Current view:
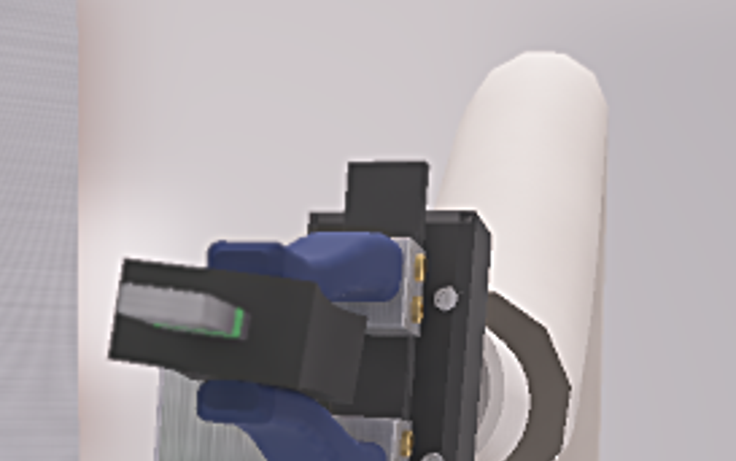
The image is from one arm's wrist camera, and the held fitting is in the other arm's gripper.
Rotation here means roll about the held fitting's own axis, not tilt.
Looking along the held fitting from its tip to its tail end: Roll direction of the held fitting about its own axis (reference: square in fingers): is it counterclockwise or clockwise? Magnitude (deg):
6° clockwise
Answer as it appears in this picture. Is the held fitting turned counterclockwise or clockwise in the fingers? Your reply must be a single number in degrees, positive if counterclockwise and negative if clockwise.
-6
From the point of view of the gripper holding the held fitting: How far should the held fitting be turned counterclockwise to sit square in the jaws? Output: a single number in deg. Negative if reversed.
-6
